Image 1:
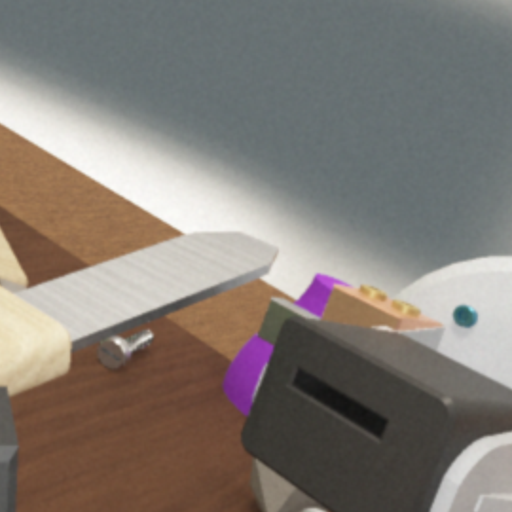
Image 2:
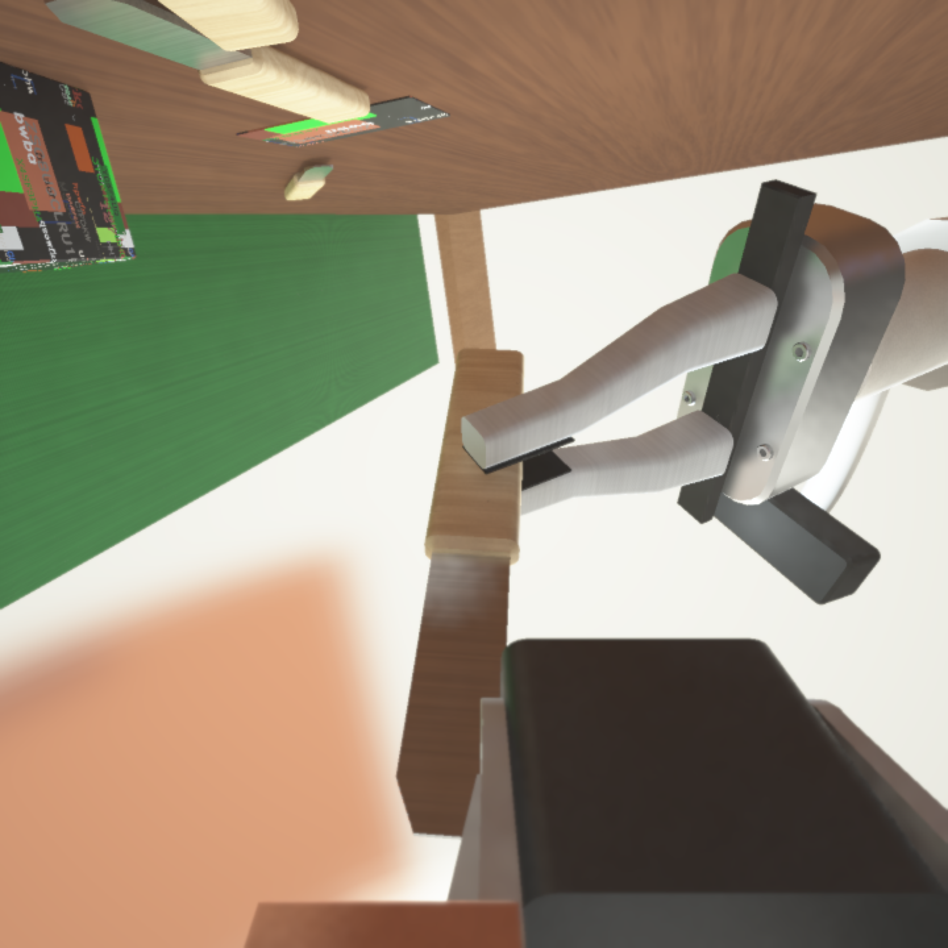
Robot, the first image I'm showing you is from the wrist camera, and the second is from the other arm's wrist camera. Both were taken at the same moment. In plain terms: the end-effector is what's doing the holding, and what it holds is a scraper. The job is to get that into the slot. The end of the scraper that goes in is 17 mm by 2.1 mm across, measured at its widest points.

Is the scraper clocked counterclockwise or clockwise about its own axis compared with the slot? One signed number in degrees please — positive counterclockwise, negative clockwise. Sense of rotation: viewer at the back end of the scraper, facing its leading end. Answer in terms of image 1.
+1

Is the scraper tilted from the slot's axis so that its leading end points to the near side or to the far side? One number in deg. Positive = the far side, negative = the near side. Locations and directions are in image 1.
-3

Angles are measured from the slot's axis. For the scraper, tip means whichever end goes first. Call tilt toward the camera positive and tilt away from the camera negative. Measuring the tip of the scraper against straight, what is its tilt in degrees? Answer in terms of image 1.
+3°

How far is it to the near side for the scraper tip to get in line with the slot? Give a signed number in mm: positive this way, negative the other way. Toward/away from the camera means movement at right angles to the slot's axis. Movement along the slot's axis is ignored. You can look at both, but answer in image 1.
+16

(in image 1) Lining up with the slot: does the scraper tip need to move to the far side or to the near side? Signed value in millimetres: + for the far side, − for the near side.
-16

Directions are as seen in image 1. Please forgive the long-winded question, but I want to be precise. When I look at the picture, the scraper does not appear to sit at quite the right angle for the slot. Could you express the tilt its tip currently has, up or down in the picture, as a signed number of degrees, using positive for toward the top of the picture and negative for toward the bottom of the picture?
+22°
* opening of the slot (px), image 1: (335, 402)
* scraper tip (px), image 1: (258, 241)
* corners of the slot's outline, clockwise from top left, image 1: (296, 368), (385, 421), (378, 439), (290, 385)
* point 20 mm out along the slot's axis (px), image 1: (265, 396)
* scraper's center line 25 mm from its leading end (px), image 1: (167, 275)
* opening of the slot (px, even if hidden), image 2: (613, 745)
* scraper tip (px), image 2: (443, 837)
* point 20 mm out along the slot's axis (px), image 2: (589, 656)
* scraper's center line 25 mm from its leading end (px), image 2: (458, 687)
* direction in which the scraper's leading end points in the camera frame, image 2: [-0.07, 0.66, -0.75]
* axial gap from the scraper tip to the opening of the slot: 3 mm
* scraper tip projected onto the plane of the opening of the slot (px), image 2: (442, 856)
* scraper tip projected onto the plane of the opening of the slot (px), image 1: (269, 244)
